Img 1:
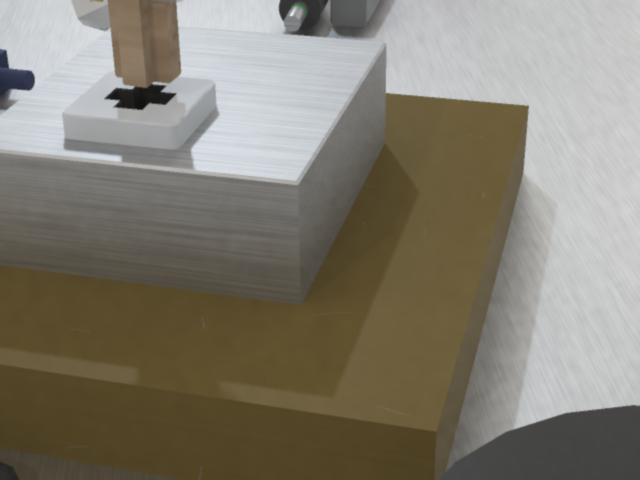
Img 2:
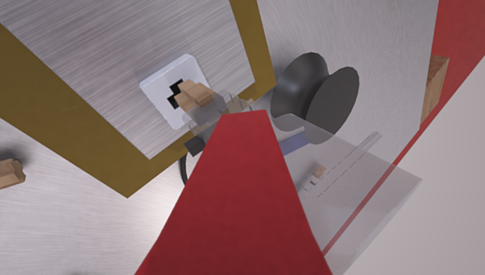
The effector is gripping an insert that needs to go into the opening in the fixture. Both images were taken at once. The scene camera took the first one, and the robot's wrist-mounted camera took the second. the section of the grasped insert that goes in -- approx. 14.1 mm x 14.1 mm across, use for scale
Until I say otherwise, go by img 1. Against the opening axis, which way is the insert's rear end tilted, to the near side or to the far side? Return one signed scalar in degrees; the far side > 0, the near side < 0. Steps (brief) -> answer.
If it were straight, the insert would be seen about 69° from end-on
It's seen about 69° from end-on
Its rear end leans 69 - 69 = 0°
So: 0

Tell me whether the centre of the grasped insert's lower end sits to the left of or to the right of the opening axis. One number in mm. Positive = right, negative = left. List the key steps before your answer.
Tip at (148, 76), opening at (140, 96)
Gap along the axis ≈ 4.7 mm
Pushed straight in, it lands at (150, 95)
Its miss has a component of 9.7 px right
Scale that way ≈ 4.34 px/mm
Offset = 9.7 / 4.34 = 2.2 mm
So: 2.2

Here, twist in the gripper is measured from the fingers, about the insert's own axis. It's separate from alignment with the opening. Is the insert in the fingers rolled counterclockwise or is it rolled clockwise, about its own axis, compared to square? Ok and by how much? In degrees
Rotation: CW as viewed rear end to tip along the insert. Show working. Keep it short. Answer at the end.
Across its tip, its midline runs from (122, 72) to (174, 79)
Square in the fingers, that would run from (124, 72) to (173, 80)
So it's rolled about 6° counterclockwise
So: 6 deg counterclockwise

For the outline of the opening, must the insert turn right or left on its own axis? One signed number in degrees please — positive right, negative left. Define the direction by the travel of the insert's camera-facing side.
4
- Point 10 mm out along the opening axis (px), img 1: (136, 55)
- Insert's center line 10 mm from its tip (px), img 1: (144, 34)
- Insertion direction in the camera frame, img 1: [0.01, 0.87, 0.49]
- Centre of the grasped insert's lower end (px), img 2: (189, 94)
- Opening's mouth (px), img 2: (183, 95)
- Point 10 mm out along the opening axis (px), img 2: (191, 102)
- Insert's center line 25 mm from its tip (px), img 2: (214, 114)
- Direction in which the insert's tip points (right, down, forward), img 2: [-0.57, -0.46, 0.68]
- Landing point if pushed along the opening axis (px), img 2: (185, 91)

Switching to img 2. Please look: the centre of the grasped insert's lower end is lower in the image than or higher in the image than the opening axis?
Higher

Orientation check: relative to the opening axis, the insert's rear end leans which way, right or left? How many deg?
0 deg
